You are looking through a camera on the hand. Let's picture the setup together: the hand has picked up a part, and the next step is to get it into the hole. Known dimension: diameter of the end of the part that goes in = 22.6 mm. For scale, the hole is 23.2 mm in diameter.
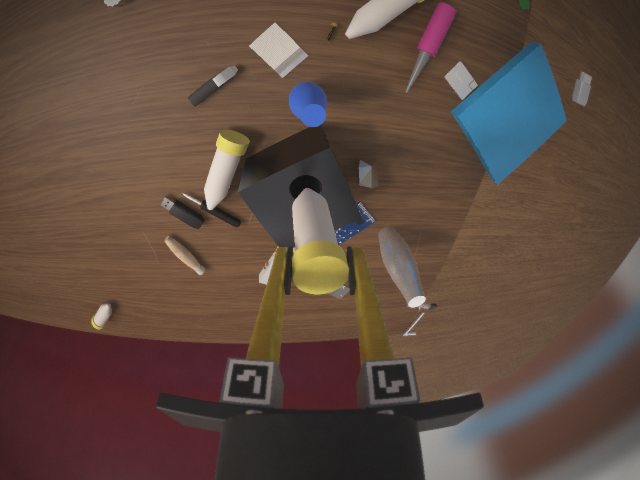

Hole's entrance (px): (305, 189)
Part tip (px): (307, 191)
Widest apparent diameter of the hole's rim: 31 px
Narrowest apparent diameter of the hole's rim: 26 px
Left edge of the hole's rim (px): (290, 192)
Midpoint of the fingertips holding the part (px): (320, 251)
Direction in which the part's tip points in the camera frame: [-0.12, -0.65, 0.75]
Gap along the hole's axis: 13.9 mm
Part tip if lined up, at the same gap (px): (307, 199)
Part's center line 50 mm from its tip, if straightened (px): (315, 238)
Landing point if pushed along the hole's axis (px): (305, 181)

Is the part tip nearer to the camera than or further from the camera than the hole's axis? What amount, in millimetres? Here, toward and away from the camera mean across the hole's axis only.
Nearer, 6.7 mm

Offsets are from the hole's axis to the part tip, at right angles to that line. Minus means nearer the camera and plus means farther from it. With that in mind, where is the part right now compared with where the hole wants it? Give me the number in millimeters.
-6.7 mm
